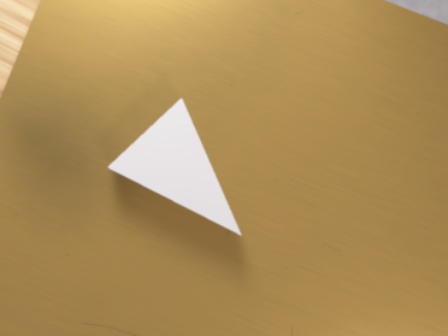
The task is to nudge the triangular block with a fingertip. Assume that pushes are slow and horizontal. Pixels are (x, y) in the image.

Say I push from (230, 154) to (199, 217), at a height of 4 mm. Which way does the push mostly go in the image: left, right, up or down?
down

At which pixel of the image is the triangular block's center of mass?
(177, 166)

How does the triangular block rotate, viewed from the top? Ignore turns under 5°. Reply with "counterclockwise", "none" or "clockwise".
clockwise
